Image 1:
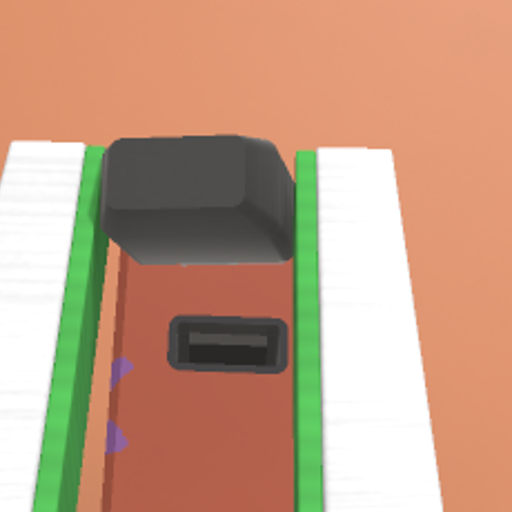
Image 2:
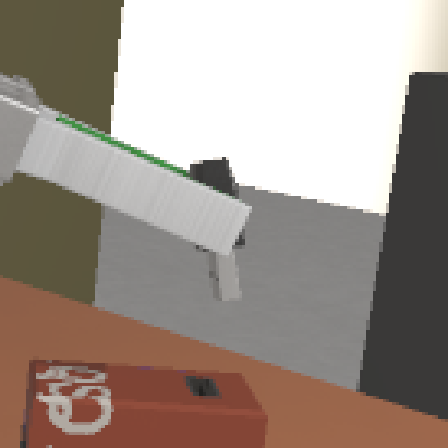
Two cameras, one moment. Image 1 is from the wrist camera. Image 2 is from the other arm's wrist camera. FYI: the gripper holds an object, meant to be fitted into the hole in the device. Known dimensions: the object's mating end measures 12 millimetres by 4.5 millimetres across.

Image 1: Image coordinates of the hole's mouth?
(228, 344)

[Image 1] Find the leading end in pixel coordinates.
(233, 244)

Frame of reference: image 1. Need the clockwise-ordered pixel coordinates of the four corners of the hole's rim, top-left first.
(177, 321), (280, 325), (280, 366), (174, 362)

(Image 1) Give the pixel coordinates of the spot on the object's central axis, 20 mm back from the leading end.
(200, 203)

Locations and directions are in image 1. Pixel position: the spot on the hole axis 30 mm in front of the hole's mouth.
(234, 238)

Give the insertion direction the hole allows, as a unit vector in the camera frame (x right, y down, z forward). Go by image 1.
[-0.02, 0.54, 0.84]

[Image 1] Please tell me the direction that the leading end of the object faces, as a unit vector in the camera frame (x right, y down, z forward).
[0.17, 0.33, 0.93]

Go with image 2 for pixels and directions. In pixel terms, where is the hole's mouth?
(202, 386)

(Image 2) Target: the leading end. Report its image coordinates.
(226, 298)

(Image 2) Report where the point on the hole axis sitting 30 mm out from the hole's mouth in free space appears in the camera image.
(218, 264)

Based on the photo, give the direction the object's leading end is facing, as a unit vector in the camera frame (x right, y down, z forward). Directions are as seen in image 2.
[0.15, 0.98, 0.10]

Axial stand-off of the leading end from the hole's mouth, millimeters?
22 mm

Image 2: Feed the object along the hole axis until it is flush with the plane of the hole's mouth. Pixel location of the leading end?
(215, 387)

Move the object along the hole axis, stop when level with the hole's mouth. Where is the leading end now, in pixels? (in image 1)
(229, 320)

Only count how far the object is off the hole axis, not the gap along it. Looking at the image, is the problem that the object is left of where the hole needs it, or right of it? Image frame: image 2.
It's right of it.

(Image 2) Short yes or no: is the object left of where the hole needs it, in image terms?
No

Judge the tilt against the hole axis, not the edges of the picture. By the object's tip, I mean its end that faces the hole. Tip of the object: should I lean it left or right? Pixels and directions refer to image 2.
Left.

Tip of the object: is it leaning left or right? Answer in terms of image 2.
Right.

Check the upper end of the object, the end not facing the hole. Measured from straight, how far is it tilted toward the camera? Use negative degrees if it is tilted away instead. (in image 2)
-8°

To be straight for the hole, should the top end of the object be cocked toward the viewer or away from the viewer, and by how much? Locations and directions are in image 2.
Toward the viewer, 8°

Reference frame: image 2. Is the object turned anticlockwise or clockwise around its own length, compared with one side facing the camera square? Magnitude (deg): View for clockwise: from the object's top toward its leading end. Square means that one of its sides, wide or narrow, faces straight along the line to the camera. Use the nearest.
Hard to tell from this view: somewhere between 6° clockwise and 24° anticlockwise. I'd look again from closer, or from another side.
